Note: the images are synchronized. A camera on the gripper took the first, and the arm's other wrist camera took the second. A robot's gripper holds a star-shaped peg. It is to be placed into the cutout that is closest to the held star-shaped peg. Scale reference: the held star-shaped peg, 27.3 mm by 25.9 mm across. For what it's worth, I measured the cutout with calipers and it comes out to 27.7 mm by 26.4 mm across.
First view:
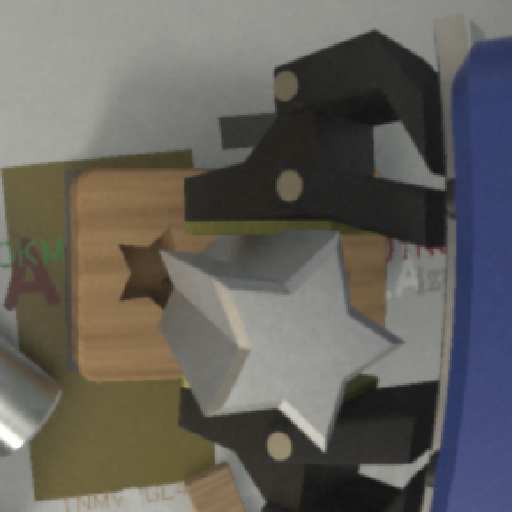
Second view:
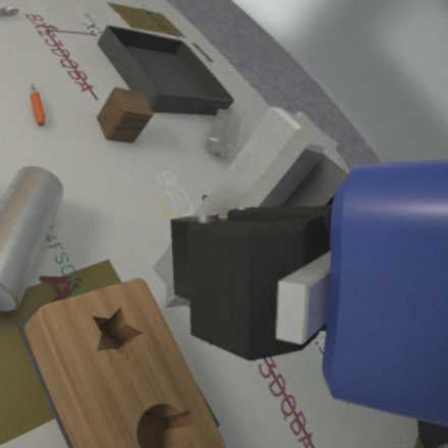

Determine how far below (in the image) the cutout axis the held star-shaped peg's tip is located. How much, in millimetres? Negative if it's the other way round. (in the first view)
0

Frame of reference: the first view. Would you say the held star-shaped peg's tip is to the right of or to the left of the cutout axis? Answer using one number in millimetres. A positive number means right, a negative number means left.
0

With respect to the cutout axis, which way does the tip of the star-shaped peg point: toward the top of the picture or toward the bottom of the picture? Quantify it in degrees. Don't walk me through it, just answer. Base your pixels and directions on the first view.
up, 1 degree

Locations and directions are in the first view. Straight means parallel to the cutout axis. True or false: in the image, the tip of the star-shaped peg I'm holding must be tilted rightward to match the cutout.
False

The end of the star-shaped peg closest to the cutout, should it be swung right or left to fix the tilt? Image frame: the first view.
It should be swung left.
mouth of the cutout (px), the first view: (156, 271)
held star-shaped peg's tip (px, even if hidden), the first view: (208, 286)
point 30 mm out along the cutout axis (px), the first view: (182, 279)
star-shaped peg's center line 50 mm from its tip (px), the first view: (259, 318)
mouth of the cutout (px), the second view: (116, 333)
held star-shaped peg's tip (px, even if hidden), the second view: (183, 289)
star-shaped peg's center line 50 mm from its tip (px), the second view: (267, 195)
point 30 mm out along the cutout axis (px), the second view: (150, 311)
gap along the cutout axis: 53 mm
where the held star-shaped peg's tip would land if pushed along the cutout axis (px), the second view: (116, 333)
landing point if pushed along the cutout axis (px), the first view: (156, 271)

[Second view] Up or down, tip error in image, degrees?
Down 8°

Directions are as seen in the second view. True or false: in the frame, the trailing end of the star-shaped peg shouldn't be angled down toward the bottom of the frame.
False
